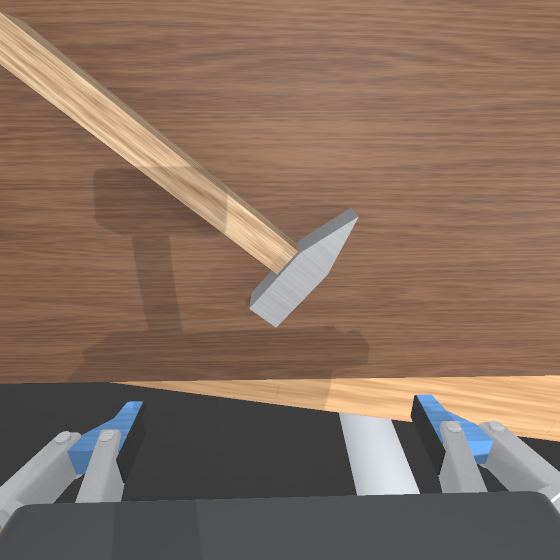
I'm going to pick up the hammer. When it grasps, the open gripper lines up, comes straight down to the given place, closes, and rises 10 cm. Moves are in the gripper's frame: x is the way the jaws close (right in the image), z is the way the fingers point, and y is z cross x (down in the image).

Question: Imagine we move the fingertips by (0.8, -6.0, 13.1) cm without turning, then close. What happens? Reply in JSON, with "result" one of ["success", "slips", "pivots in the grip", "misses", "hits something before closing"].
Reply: {"result": "hits something before closing"}

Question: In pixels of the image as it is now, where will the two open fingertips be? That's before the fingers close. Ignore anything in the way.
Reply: (208, 197) and (365, 194)
